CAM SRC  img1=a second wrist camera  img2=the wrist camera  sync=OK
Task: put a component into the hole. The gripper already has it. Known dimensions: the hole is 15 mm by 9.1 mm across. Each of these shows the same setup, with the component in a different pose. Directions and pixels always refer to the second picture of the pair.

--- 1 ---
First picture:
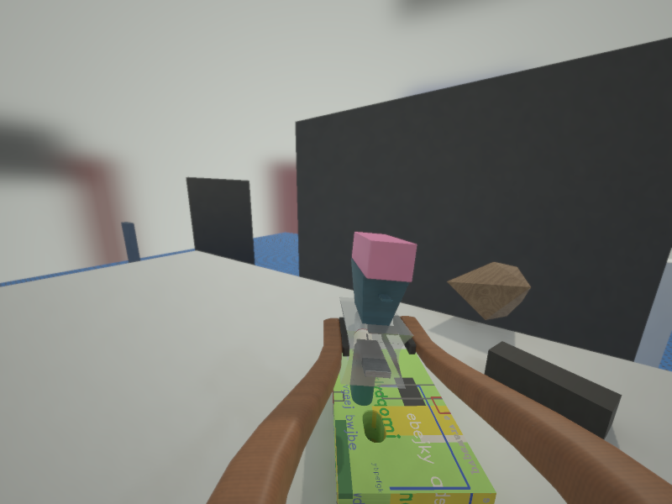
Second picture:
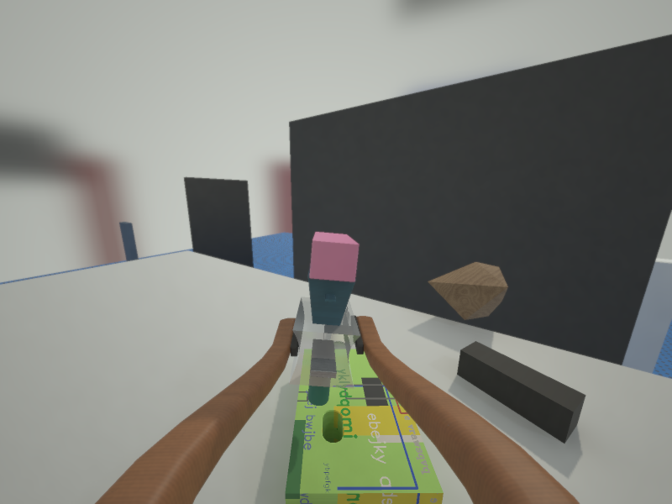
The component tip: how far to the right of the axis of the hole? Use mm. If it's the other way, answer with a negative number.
-6.3

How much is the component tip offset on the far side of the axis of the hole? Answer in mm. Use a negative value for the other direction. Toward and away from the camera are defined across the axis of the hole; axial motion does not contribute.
+0.8

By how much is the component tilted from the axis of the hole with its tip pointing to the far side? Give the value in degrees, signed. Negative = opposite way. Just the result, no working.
-4.8

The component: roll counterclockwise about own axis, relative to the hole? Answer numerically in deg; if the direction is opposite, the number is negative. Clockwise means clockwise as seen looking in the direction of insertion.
+0.5
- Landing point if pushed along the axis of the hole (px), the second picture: (318,423)

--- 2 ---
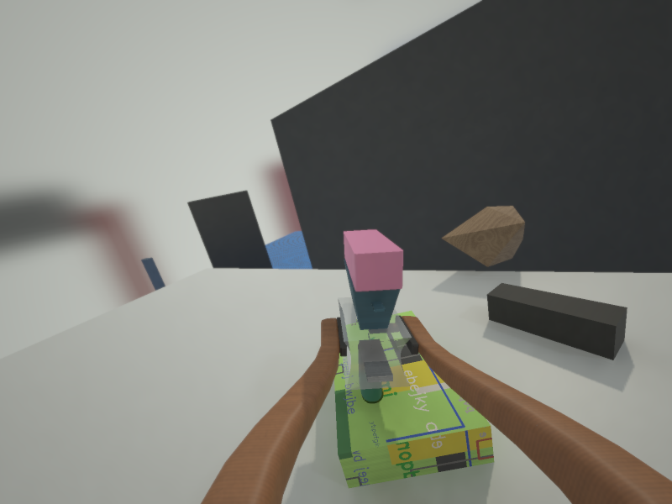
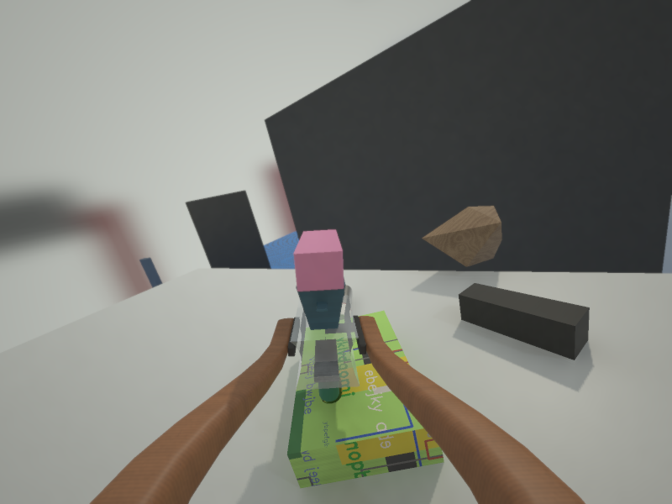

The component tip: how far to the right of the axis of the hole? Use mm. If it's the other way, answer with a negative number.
-1.0

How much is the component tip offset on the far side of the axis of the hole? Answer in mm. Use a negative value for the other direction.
-1.6

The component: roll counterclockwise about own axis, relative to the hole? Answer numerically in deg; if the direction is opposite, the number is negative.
+0.7
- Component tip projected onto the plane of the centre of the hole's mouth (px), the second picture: (330,391)
